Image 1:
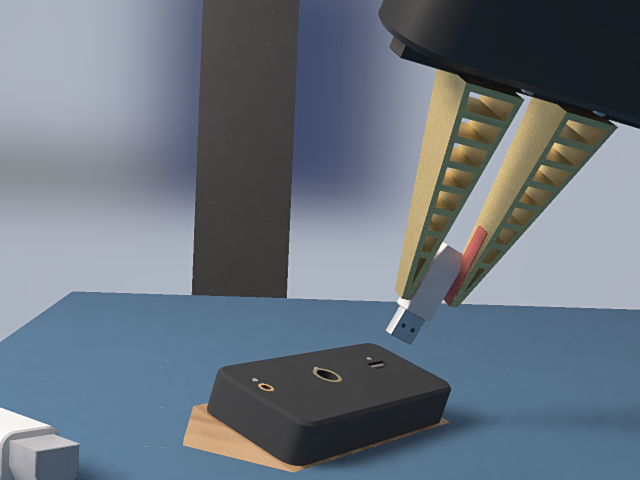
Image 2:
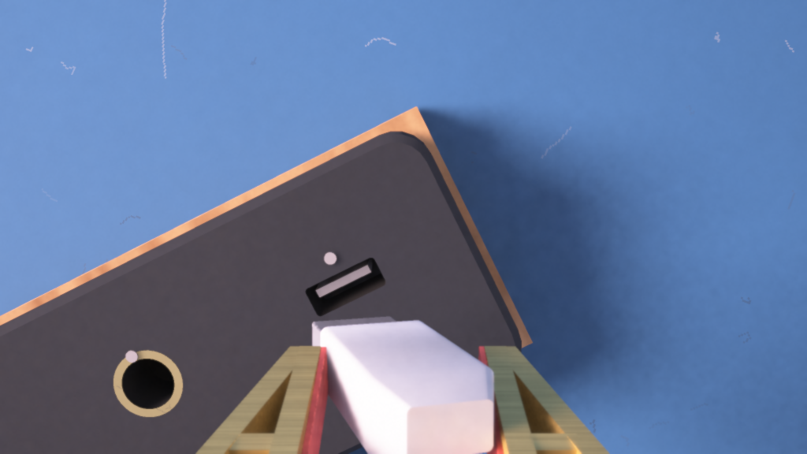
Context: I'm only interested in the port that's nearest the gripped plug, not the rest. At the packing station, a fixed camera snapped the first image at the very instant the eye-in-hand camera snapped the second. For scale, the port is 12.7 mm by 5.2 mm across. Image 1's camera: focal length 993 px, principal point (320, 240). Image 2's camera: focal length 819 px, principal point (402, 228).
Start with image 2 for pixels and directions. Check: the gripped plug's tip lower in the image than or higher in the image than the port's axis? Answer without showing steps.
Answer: lower
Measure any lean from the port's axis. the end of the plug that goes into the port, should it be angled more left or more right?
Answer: right
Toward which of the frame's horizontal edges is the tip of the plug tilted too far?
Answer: Toward the bottom edge
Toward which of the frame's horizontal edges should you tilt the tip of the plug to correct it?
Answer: Toward the top edge
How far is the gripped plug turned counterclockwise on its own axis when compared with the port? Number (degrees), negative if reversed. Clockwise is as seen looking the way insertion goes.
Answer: -27
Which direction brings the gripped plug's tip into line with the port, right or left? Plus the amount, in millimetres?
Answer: 1.9 mm left
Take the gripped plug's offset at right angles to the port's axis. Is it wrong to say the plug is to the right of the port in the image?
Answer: No
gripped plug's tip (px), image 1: (398, 337)
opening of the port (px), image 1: (379, 364)
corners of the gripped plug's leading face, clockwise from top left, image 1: (385, 330), (405, 341), (411, 345), (390, 334)
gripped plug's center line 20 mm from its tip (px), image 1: (423, 295)
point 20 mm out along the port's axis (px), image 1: (394, 320)
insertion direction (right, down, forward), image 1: [-0.29, 0.93, 0.22]
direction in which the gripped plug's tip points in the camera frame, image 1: [-0.50, 0.86, 0.03]
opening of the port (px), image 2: (345, 287)
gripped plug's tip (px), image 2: (352, 333)
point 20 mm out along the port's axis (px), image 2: (335, 318)
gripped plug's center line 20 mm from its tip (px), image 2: (388, 369)
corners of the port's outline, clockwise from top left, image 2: (303, 290), (372, 256), (387, 284), (318, 317)
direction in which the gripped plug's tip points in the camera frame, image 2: [-0.28, -0.10, 0.95]
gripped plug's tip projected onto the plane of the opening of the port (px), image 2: (357, 309)
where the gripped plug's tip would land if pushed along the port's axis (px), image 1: (387, 369)
